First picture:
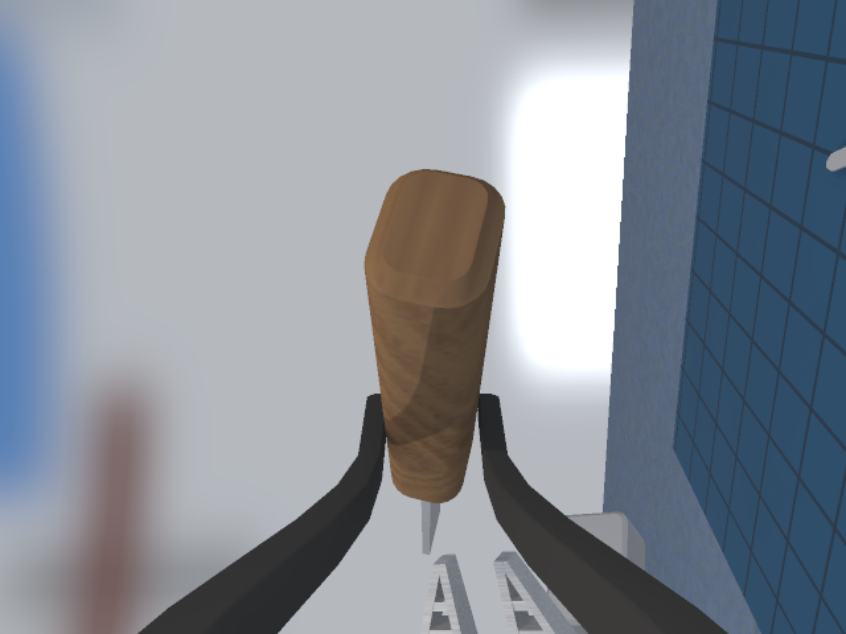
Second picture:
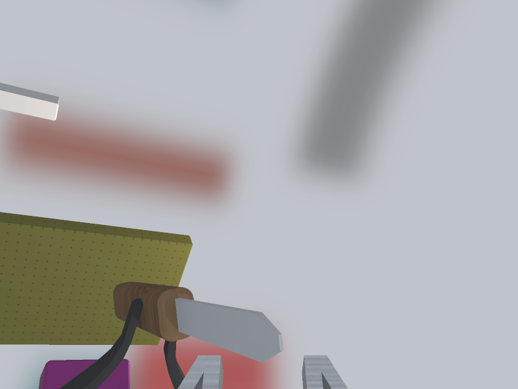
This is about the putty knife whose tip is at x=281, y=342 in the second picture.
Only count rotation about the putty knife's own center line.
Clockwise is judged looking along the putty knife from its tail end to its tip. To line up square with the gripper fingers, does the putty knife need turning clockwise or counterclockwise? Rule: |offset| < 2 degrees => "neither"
counterclockwise

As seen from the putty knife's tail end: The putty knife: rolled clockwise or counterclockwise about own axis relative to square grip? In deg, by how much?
clockwise, 14 degrees

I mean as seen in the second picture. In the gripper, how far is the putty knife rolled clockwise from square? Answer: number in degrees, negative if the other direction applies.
-14
